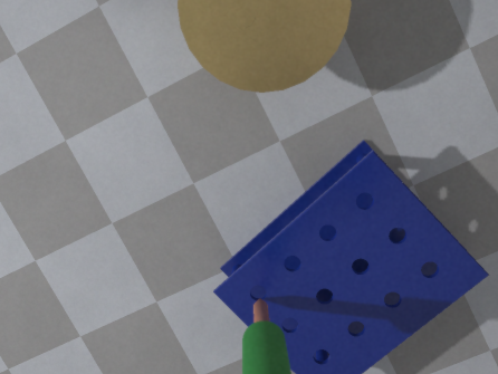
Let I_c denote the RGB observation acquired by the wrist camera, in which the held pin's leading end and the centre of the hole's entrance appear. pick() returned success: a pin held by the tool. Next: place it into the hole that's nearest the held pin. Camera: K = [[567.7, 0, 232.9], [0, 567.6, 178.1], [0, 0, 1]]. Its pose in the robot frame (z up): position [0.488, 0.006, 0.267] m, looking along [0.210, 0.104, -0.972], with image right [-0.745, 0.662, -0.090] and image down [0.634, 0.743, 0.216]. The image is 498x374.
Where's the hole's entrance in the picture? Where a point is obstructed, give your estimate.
[258, 293]

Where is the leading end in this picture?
[259, 299]

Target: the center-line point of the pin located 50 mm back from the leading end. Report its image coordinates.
[265, 360]

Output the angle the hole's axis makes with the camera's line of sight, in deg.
24.1°

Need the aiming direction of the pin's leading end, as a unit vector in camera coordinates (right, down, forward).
[0.01, -0.14, 0.99]

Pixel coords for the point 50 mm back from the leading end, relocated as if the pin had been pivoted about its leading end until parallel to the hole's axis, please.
[252, 372]

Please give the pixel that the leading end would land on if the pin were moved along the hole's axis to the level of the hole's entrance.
[260, 298]

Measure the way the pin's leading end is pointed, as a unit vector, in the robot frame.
[0.11, 0.00, -0.99]

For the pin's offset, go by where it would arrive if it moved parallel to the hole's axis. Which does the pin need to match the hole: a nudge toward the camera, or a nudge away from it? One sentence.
It needs a nudge toward the camera.

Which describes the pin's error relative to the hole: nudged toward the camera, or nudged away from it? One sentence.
It's nudged away from the camera.

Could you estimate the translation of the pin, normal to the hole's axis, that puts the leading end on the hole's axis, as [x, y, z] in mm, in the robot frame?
[-0.7, -1.9, 0.0]

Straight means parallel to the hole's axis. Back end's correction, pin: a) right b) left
b

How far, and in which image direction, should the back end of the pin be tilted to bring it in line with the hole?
4.0° to the left

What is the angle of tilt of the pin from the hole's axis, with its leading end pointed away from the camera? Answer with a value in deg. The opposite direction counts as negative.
4.6

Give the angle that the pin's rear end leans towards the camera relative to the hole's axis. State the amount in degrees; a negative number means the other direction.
4.6

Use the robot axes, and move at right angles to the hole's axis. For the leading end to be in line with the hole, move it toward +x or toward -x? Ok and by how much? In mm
-x, 0.7 mm

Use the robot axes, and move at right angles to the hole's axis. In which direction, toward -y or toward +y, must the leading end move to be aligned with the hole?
-y
